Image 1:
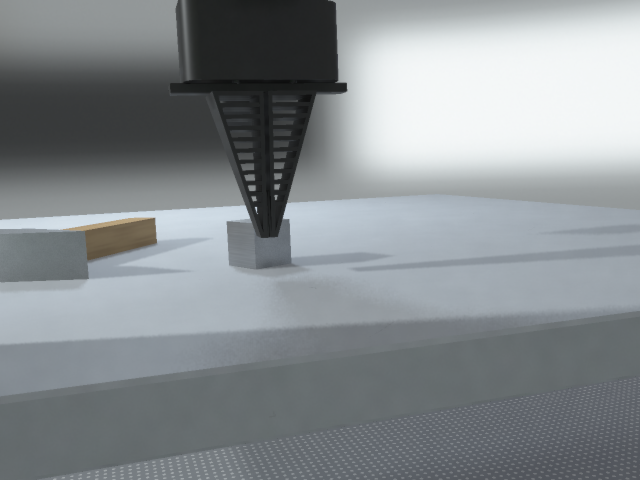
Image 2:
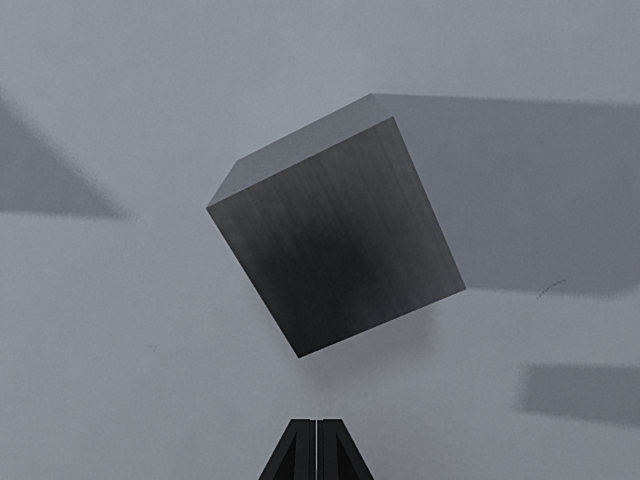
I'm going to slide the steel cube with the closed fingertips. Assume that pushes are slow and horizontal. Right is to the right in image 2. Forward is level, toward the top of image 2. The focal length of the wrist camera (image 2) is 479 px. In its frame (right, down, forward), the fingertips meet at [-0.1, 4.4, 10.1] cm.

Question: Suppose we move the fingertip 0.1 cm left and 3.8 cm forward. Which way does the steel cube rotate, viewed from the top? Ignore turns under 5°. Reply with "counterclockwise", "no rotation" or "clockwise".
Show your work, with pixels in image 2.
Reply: The push goes from [316, 446] to [307, 288].
In image 2, it goes mostly up.
The center of mass is at [337, 216]. Projected to the push's height, it's at [339, 235].
The push's line passes left of the center of mass.
Pushing up, left of the center of mass, turns it clockwise.
Answer: clockwise
